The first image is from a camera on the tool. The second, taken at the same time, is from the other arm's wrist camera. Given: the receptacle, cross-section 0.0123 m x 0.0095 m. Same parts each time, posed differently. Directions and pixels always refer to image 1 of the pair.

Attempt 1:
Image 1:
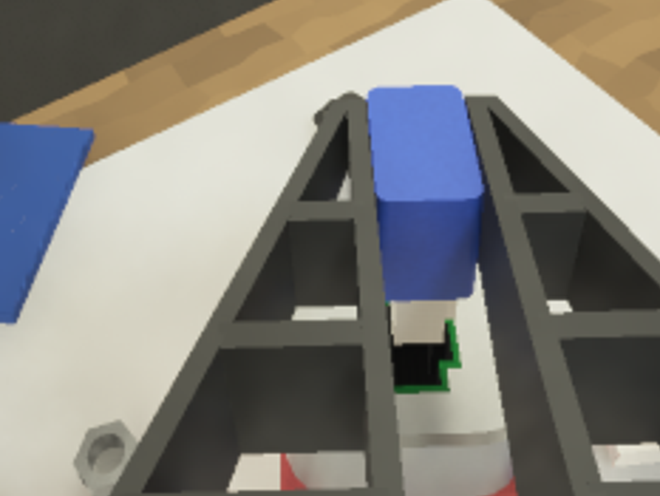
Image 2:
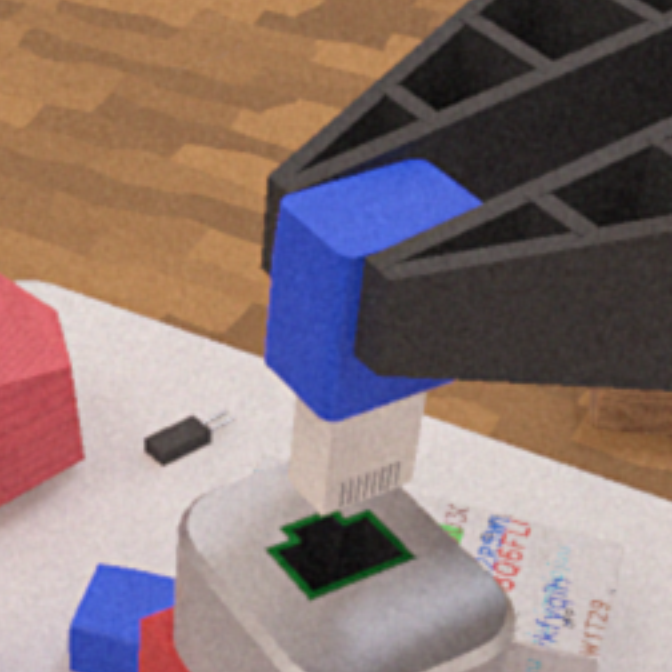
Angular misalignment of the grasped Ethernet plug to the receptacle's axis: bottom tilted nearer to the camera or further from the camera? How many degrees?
0°
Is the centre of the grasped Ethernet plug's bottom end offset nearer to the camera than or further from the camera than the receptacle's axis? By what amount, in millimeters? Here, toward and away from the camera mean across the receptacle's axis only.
0 mm

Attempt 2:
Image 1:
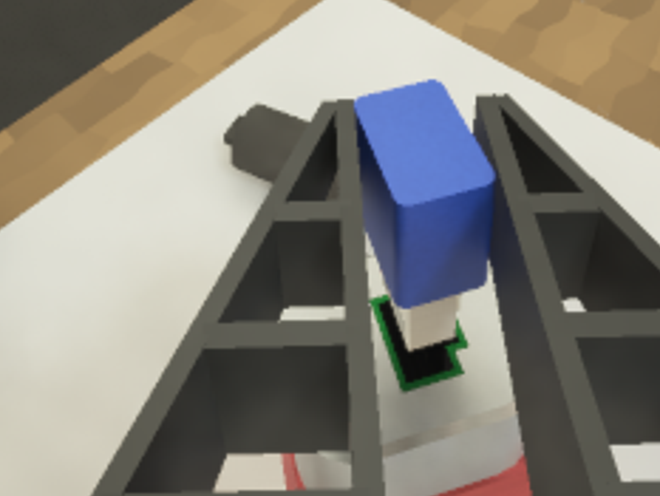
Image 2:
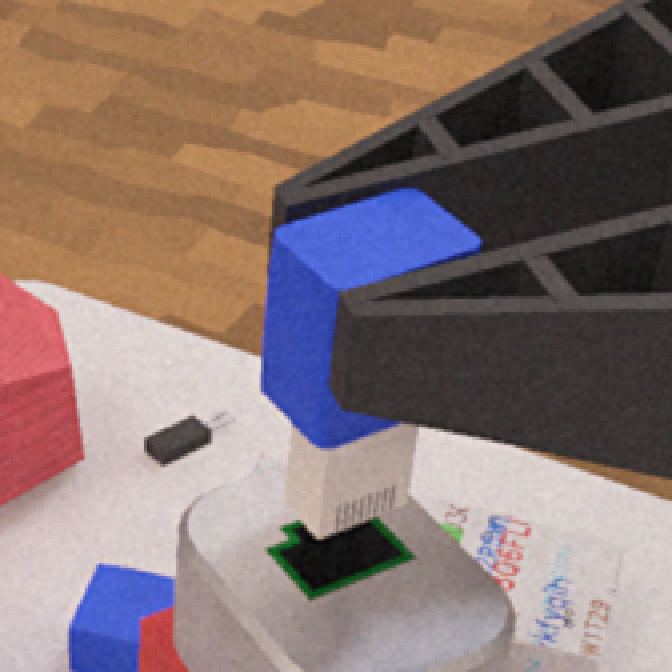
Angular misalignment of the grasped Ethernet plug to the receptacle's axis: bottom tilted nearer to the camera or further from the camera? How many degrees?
0°
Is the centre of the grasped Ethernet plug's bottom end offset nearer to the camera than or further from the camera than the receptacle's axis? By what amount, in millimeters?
0 mm

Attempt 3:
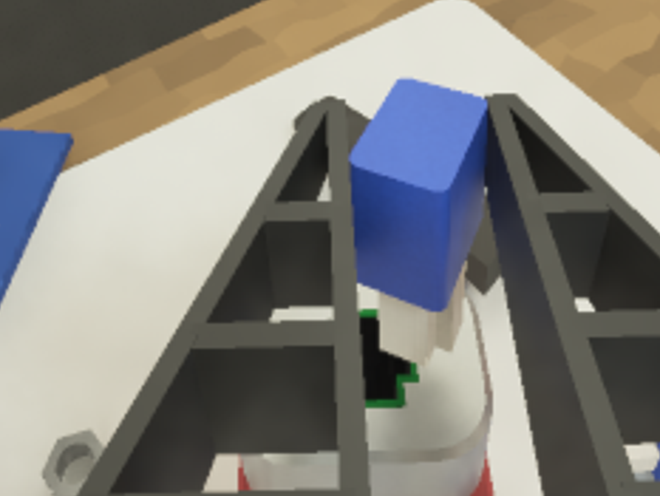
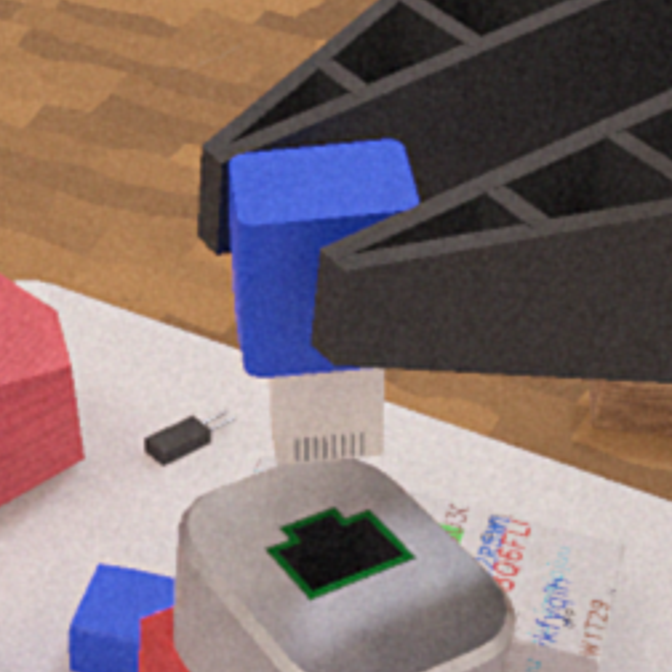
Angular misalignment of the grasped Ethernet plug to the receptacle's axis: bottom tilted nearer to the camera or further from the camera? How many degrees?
nearer, 7°
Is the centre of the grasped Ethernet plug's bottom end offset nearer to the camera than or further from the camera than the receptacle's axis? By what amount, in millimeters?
nearer, 1 mm
